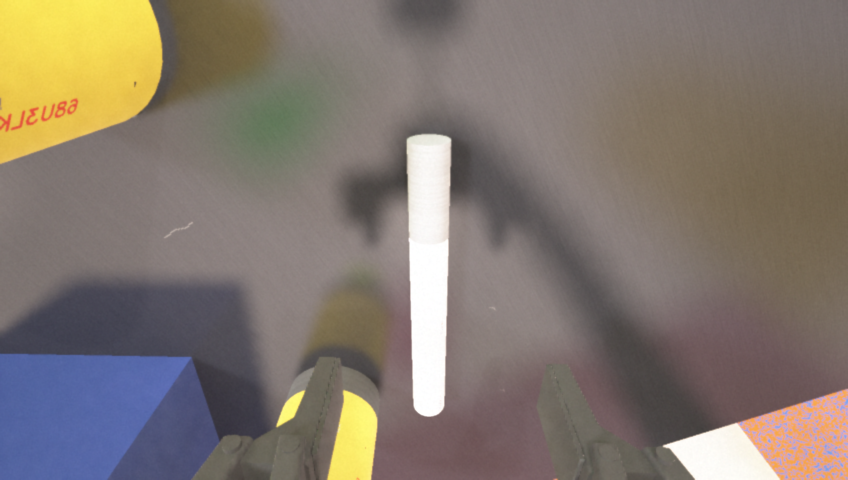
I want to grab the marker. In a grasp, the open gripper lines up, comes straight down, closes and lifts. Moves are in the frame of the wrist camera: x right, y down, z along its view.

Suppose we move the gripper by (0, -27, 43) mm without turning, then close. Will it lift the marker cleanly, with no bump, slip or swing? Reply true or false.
true

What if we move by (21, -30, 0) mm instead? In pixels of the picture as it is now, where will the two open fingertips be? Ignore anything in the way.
(402, 293) and (600, 299)

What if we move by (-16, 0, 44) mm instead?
(327, 347) and (479, 351)

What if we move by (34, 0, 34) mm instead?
(436, 353) and (597, 357)
